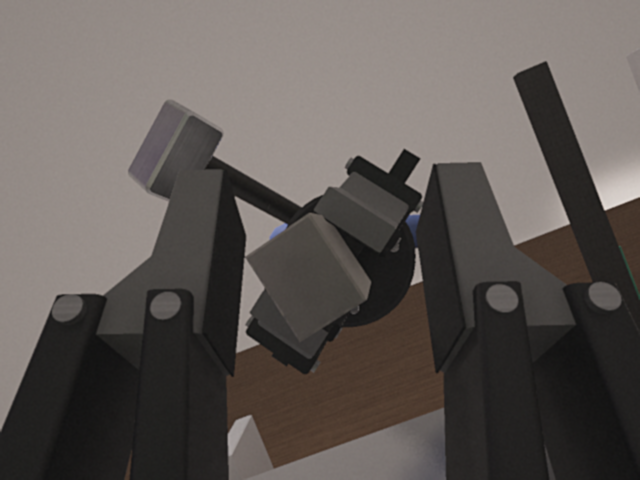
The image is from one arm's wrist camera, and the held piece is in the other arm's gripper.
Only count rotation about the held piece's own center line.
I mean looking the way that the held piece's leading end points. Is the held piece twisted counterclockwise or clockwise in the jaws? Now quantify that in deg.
counterclockwise, 24 deg

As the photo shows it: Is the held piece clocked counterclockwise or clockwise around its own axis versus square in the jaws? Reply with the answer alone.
clockwise

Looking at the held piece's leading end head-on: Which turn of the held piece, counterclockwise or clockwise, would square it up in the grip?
counterclockwise

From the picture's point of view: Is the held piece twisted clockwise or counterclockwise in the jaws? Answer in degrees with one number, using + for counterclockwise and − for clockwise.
-24
